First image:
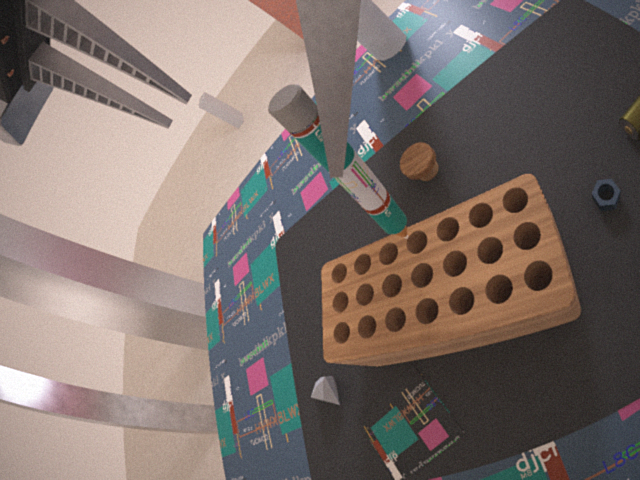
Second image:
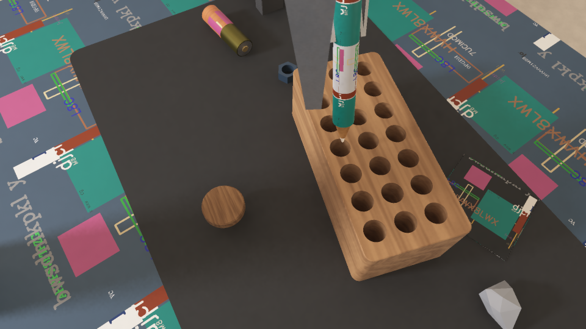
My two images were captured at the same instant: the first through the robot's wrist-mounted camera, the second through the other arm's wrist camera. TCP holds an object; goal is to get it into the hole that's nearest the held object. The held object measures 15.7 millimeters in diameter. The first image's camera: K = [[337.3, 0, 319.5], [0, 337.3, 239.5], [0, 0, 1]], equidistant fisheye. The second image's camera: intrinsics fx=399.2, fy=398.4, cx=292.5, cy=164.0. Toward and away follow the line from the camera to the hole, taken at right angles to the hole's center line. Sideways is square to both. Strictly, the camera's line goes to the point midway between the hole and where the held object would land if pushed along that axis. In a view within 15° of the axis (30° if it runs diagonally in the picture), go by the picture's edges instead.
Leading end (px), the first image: [406, 237]
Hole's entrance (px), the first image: [416, 242]
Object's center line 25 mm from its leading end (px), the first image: [392, 220]
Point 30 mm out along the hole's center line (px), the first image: [391, 226]
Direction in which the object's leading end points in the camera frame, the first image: [0.54, 0.40, 0.74]
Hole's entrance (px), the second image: [340, 147]
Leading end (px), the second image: [342, 141]
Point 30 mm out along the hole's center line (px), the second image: [345, 126]
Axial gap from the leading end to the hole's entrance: 10.8 mm
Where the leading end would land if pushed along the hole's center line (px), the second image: [340, 148]
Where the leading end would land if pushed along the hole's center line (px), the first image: [415, 242]
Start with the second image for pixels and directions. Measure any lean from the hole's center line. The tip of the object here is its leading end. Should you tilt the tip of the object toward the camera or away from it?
away
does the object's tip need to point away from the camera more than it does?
yes
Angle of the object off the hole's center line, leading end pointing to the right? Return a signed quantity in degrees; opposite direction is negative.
8
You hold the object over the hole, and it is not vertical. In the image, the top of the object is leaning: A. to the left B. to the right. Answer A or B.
A
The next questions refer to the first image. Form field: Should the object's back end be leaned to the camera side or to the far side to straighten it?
The back end should be leaned 8° to the far side.
